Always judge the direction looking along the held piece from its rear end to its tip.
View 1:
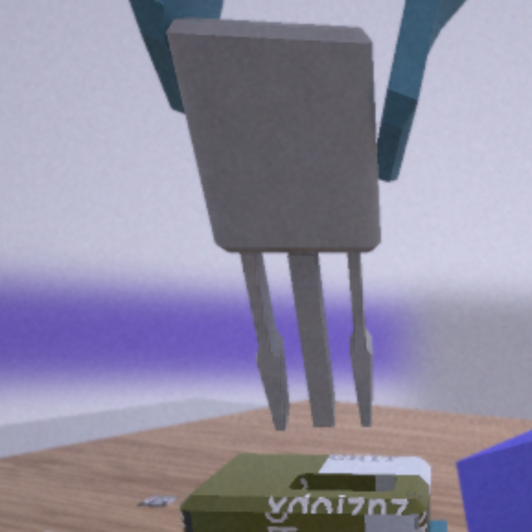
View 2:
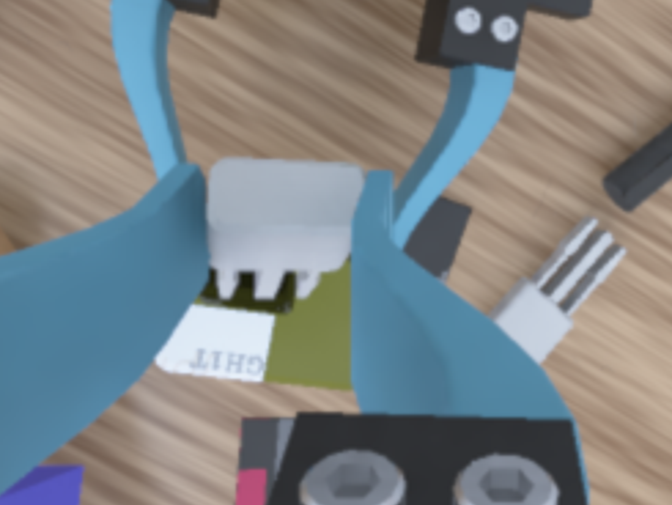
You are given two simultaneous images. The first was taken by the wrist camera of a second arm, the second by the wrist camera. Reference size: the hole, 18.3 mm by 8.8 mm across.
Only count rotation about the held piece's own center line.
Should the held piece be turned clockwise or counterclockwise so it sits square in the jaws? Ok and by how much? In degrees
5 degrees clockwise
